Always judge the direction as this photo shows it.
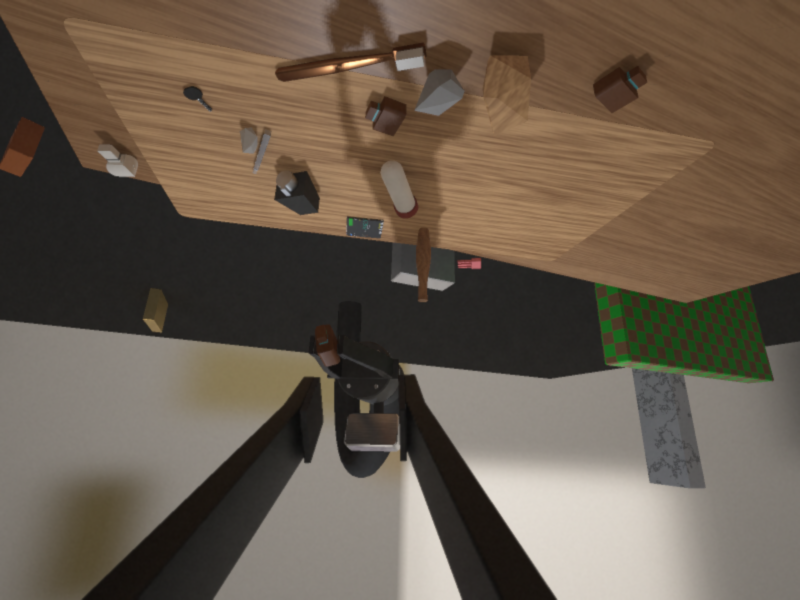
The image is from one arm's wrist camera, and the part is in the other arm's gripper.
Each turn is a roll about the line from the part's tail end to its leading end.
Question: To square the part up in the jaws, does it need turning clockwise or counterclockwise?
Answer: clockwise

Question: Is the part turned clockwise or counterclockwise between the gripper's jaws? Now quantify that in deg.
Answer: 18.6 deg counterclockwise
